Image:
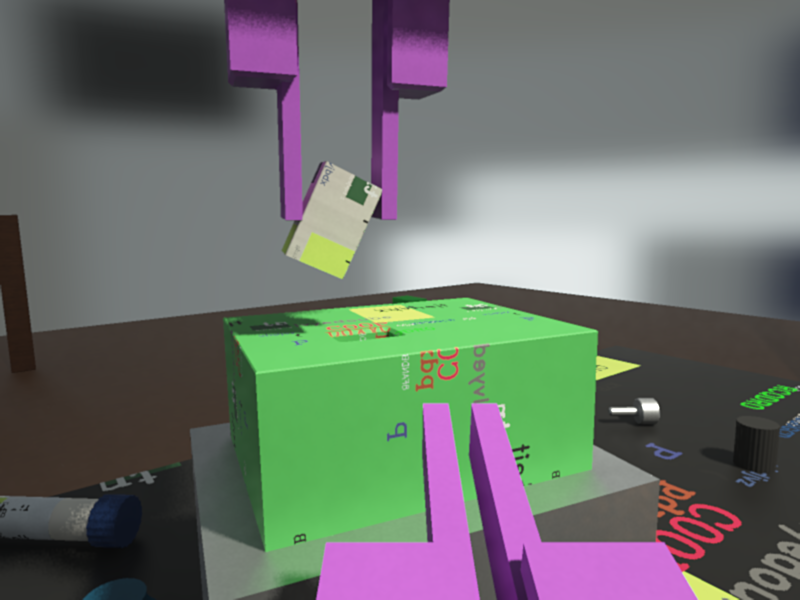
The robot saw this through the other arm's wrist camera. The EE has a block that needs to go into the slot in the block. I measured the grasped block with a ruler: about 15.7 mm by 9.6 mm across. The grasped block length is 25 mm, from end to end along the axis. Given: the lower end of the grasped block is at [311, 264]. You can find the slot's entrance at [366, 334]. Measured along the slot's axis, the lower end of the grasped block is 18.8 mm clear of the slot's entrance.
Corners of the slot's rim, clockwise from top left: [330, 333], [387, 327], [403, 334], [342, 341]
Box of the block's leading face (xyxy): [281, 250, 343, 279]
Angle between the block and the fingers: 25°
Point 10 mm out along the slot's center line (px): [365, 296]
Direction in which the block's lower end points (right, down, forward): [-0.41, 0.91, 0.06]
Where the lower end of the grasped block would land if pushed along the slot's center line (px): [314, 336]
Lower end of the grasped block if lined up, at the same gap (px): [364, 263]
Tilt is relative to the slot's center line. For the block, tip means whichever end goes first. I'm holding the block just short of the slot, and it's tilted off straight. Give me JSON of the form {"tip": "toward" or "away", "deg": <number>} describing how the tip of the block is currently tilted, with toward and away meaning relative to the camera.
{"tip": "toward", "deg": 2}
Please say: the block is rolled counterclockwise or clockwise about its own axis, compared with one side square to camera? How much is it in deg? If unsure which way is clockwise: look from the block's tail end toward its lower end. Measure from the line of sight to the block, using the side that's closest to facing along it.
Counterclockwise, 12°
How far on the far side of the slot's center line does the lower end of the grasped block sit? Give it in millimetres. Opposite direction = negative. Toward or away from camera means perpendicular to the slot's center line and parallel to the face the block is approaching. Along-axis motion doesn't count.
-0.5
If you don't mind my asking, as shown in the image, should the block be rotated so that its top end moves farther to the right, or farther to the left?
Its top end should move 26° farther to the left.
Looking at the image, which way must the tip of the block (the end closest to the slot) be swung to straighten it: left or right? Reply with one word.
right
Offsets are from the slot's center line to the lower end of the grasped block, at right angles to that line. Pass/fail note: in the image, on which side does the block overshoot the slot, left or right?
Left
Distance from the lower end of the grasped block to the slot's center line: 13.5 mm
